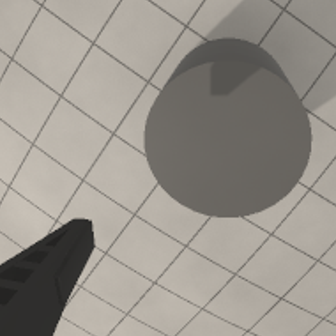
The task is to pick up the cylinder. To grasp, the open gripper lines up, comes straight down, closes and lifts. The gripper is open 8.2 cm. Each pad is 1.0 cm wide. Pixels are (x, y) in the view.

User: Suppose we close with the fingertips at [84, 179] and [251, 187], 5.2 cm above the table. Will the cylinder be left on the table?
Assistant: Yes
